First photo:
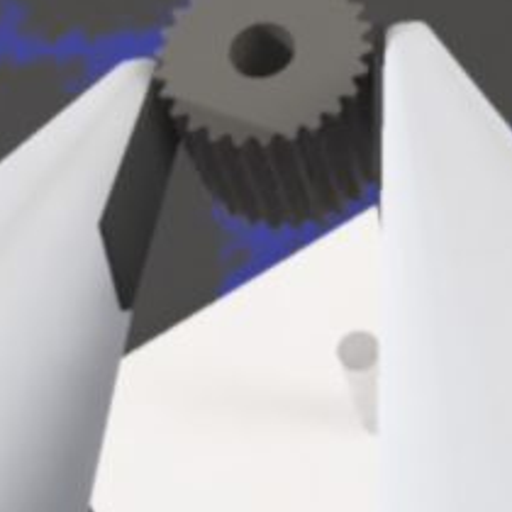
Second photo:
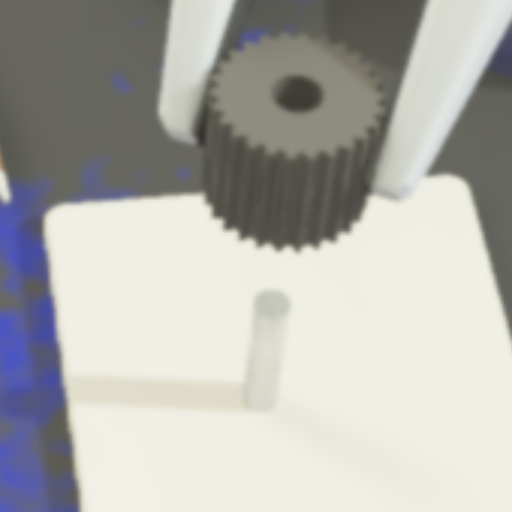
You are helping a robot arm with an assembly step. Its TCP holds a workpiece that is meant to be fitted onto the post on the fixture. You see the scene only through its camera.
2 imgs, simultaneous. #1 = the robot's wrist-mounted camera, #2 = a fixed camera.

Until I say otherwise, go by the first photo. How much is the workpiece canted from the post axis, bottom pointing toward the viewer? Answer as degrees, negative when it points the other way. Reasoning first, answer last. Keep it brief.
If it were straight, the workpiece would be seen about 34° from end-on
It's seen about 32° from end-on
Its top leans 34 - 32 = 2° toward the viewer, so its bottom points away from the viewer
Answer: -2
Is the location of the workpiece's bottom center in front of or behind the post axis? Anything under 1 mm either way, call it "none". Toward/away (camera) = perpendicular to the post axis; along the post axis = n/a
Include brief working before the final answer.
The first photo: bottom at (292, 141), post at (358, 350)
The second photo: bottom at (284, 190), post at (272, 303)
Let g be the gap along the axis, d the offset away from the first photo's camera, and s the offset to the right in the first photo
s ≈ 0.4 mm
In the first photo it looks 24.9 mm out along the axis: 0.41 g + 0.91 d = 24.9
In the second photo it looks 15.7 mm out along the axis: 0.62 g - 0.79 d - 0.01 s = 15.7
Solving: g = 38.2 mm, d = 10.1 mm
Answer: Behind
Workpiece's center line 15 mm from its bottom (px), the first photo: (269, 70)
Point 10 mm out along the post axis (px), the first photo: (348, 319)
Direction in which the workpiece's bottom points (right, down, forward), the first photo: [0.12, 0.54, 0.83]
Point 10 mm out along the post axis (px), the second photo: (277, 263)
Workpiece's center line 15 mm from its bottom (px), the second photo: (294, 114)
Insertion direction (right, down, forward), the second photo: [0.01, 0.61, 0.79]
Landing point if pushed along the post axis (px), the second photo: (263, 355)
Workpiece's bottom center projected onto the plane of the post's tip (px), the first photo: (340, 286)
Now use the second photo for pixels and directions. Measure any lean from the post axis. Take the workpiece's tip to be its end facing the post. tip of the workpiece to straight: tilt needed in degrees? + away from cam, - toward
+2°
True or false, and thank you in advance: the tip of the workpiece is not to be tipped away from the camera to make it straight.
False
